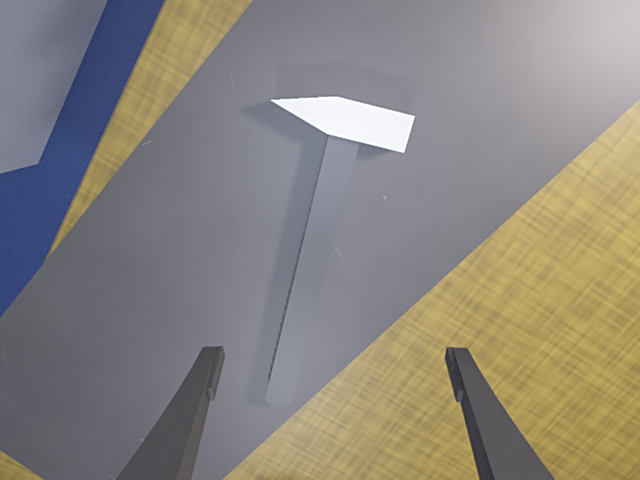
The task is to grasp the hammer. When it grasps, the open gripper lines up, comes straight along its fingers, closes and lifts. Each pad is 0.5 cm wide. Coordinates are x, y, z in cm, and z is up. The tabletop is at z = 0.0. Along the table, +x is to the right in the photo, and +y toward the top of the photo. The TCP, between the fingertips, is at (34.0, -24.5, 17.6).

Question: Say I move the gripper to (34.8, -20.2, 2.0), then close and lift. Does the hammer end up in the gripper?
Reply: No
